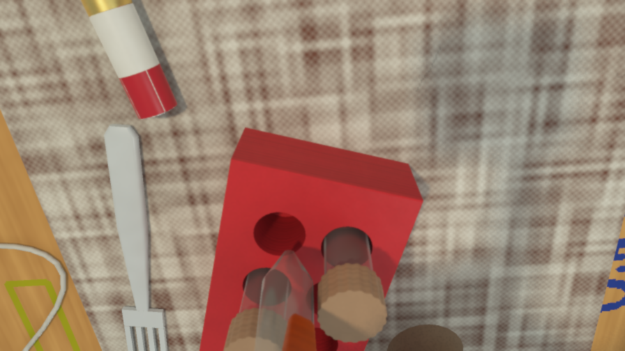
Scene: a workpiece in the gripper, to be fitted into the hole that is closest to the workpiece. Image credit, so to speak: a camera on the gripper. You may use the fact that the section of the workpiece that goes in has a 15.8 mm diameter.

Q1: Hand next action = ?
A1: Tilt the workpiece's back end 3° to the left and 5° nearer to the camera, pivoting on its tip. Move the workpiece 4.1 mm to the left and 3.0 mm nearer to the camera. Then guide it straight in.
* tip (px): (289, 254)
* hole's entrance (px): (279, 234)
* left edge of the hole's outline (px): (253, 231)
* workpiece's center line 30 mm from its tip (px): (285, 326)
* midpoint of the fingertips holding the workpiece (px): (282, 347)
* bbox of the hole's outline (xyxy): [253, 212, 305, 255]
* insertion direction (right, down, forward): [0.02, -0.45, 0.89]
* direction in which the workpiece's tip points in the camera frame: [-0.01, -0.52, 0.85]
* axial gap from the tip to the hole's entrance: 6.6 mm
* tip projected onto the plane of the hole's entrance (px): (290, 243)
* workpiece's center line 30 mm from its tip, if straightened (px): (281, 320)
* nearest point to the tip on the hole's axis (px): (277, 245)
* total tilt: 5°
